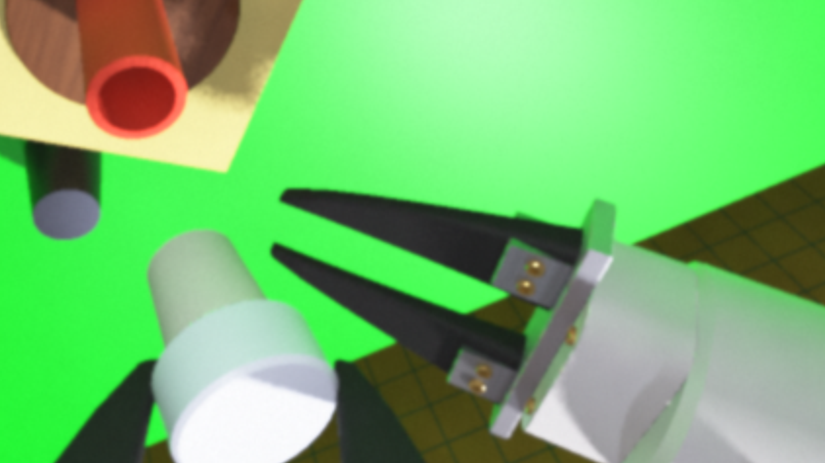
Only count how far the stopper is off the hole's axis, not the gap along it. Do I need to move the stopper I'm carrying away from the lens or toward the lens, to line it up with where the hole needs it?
I need to move it away from the lens.
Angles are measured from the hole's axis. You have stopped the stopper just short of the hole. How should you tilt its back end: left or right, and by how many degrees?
Left, 8°
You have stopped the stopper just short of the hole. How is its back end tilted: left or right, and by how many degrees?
Right, 8°
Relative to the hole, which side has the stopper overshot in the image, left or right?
Right
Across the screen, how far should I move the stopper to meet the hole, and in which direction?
4.5 mm to the left
